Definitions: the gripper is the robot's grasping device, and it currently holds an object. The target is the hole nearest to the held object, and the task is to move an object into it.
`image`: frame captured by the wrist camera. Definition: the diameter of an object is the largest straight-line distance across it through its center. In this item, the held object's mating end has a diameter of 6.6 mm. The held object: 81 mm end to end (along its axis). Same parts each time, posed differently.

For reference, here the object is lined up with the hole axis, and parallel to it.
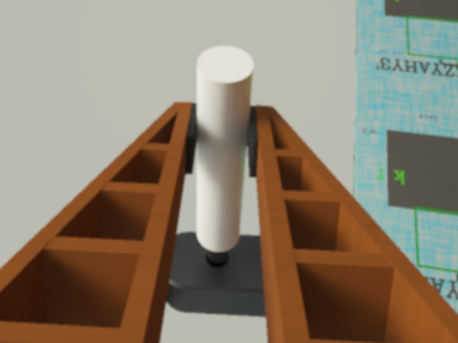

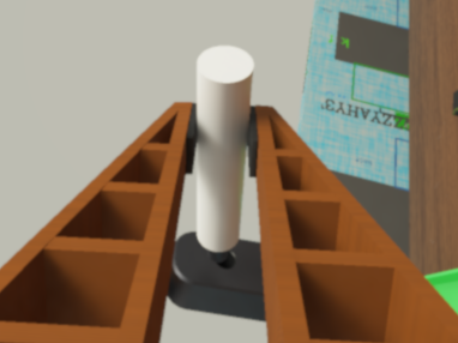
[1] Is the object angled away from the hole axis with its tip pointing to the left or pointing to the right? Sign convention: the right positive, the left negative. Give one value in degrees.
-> 9.7
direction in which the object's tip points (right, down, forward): [-0.01, 0.79, 0.61]
